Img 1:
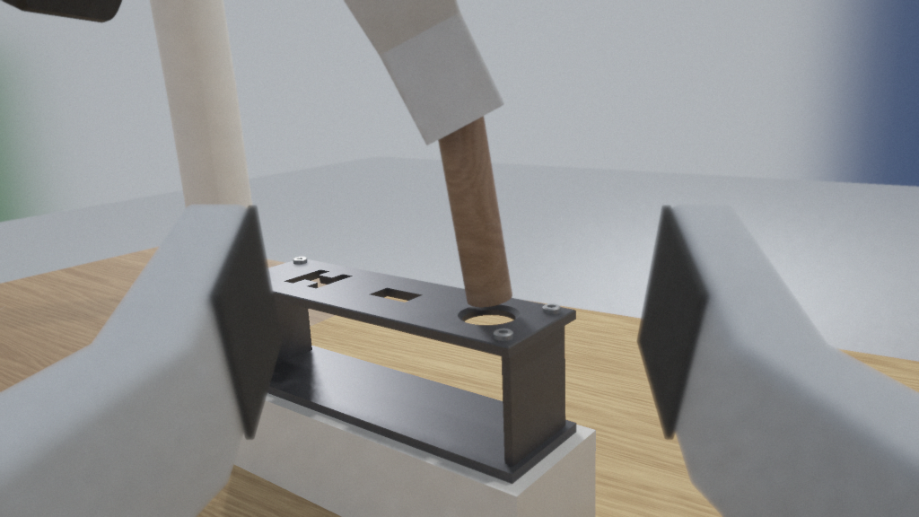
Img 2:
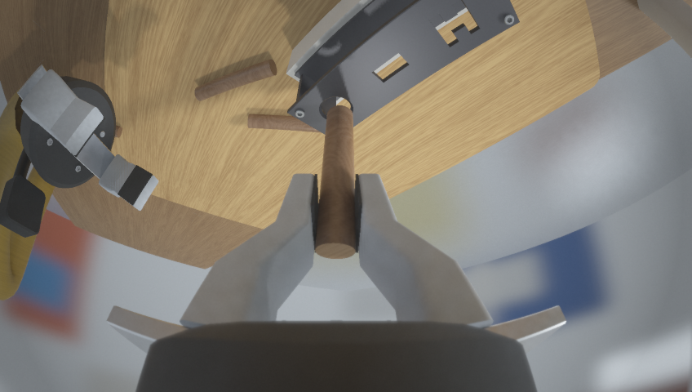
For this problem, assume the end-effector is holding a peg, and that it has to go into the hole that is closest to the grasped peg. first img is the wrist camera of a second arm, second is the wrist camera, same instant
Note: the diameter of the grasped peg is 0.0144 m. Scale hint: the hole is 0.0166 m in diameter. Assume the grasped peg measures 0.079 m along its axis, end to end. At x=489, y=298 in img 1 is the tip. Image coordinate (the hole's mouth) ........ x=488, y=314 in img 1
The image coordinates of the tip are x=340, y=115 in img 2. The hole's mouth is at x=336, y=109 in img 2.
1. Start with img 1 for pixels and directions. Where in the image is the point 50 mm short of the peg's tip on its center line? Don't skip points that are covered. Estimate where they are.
x=462, y=139

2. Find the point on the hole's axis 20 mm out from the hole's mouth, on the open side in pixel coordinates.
x=486, y=251

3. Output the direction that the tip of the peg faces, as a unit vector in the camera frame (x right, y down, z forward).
[0.17, 0.94, 0.29]

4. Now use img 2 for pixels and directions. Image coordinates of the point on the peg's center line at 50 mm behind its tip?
x=337, y=187

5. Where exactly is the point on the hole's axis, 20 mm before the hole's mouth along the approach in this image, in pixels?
x=336, y=135

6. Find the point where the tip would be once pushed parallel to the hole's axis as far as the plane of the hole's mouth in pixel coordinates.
x=339, y=110

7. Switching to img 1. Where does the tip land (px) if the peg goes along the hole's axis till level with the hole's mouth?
x=490, y=311

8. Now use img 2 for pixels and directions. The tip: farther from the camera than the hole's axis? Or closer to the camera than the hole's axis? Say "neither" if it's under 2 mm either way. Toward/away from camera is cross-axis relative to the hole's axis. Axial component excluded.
neither

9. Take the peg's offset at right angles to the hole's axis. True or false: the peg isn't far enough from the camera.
False

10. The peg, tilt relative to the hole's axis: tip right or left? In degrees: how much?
Right, 2°

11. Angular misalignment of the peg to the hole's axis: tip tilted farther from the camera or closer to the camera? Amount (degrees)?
Farther, 7°

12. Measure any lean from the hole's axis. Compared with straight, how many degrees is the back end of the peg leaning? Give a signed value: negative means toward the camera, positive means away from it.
-7°
